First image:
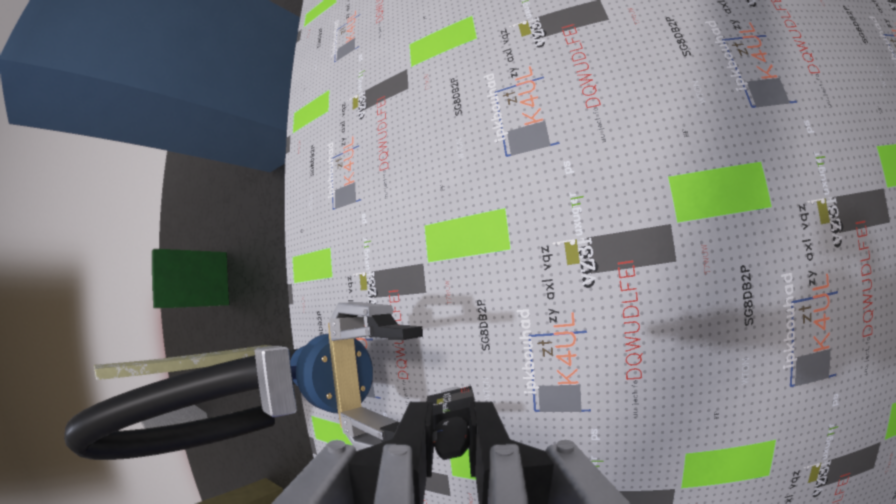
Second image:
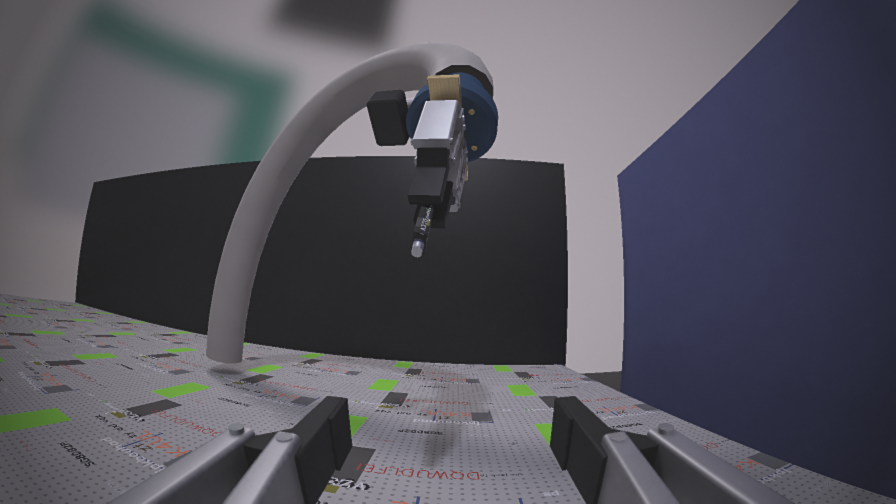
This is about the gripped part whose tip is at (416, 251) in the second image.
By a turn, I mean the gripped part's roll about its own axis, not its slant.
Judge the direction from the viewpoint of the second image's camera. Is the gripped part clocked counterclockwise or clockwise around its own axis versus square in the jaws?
Clockwise

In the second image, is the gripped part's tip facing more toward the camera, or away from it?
Toward
